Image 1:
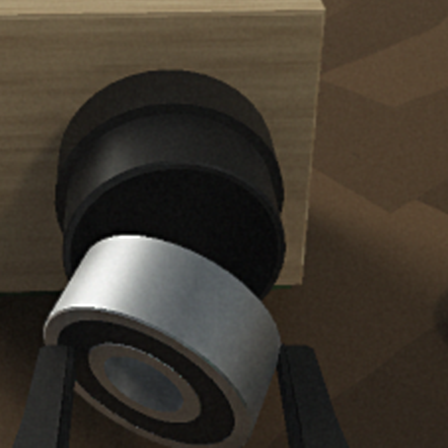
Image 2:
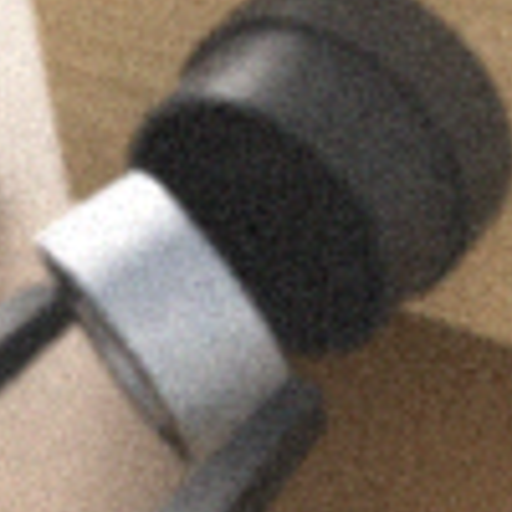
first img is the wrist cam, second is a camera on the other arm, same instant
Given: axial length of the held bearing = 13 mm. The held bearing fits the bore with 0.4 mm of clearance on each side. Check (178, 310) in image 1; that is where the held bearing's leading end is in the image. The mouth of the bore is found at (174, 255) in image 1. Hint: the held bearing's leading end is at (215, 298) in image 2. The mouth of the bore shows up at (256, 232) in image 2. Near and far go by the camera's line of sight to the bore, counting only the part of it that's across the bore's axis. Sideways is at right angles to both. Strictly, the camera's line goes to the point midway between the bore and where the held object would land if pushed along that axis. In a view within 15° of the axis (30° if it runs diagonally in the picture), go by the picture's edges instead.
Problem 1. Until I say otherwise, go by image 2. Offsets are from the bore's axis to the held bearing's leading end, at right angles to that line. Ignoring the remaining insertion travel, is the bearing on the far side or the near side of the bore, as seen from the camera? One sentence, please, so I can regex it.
It is on the far side.
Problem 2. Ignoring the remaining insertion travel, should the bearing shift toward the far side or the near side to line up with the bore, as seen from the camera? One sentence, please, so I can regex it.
It should shift toward the near side.
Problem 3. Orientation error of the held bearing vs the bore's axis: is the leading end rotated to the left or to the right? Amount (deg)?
right, 12.1°
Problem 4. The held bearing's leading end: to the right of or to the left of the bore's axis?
right
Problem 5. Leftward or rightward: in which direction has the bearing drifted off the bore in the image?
Rightward
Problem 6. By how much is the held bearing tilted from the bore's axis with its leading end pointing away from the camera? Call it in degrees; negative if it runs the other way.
-27.9
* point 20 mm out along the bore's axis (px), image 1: (183, 351)
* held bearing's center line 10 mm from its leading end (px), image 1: (151, 367)
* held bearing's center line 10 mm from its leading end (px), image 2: (141, 348)
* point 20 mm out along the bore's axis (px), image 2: (157, 336)
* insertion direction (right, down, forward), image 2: [0.47, -0.59, 0.66]
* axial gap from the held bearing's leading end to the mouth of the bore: 9.2 mm
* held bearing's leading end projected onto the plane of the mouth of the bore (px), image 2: (259, 250)
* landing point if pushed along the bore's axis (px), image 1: (174, 268)
